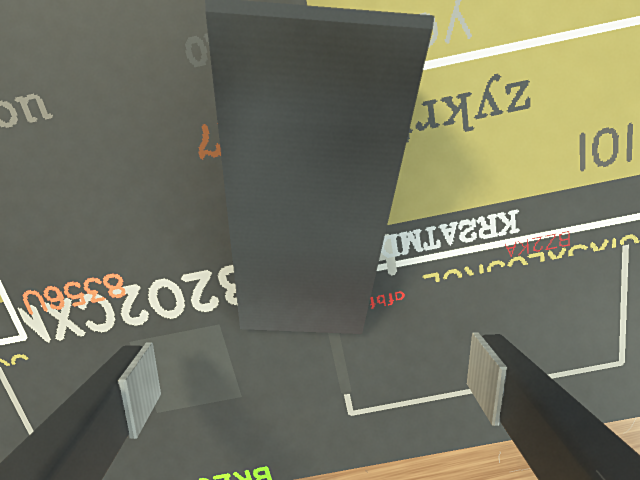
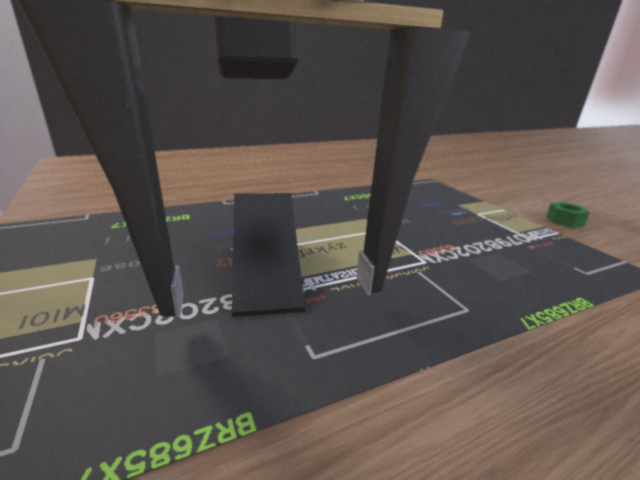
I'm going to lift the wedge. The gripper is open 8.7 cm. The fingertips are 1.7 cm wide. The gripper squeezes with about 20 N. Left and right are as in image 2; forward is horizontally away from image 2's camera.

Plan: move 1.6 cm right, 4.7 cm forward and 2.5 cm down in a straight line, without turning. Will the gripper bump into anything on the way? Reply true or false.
true
